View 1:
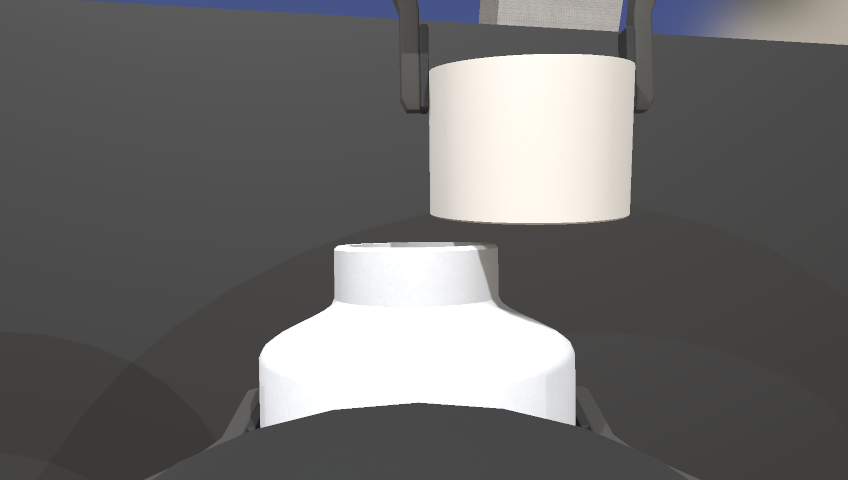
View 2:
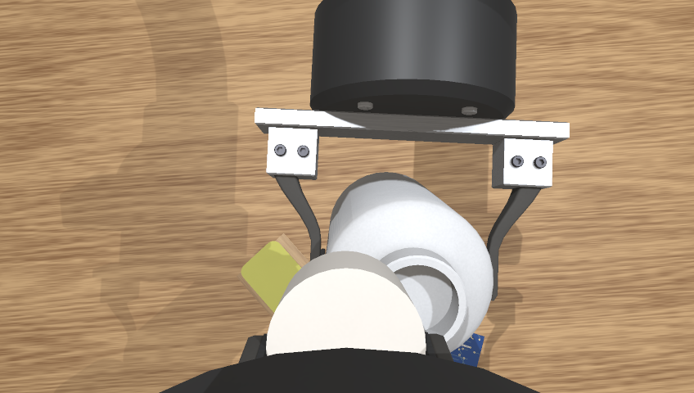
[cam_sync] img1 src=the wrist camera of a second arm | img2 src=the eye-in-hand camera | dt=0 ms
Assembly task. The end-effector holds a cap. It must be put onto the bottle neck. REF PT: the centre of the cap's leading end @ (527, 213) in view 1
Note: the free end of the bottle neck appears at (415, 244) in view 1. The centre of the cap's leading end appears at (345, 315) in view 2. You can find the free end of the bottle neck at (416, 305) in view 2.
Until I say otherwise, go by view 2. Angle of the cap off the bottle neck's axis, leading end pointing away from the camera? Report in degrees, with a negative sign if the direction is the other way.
6.3
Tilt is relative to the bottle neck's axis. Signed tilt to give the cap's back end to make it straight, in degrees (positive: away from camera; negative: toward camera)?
+6.3°
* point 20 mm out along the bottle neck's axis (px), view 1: (414, 136)
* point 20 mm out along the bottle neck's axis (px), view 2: (428, 335)
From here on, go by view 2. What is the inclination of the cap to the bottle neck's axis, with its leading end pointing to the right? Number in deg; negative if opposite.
-1.6
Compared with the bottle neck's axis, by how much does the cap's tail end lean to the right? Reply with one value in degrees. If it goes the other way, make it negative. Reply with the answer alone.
1.6
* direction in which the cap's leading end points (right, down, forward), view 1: [0.01, 0.99, 0.14]
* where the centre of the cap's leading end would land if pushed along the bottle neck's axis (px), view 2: (345, 307)
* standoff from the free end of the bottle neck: 5.5 mm
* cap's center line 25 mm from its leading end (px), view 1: (528, 76)
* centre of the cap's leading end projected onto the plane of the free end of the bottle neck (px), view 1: (527, 242)
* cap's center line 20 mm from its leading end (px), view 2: (345, 338)
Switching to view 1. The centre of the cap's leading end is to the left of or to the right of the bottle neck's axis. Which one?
right
